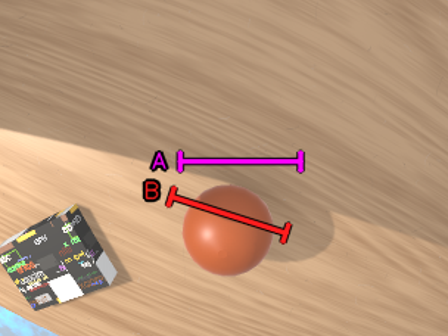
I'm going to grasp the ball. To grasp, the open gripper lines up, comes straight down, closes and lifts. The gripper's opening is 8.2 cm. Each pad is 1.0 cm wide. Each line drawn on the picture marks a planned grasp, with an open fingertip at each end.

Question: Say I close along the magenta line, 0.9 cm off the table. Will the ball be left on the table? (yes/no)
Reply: yes
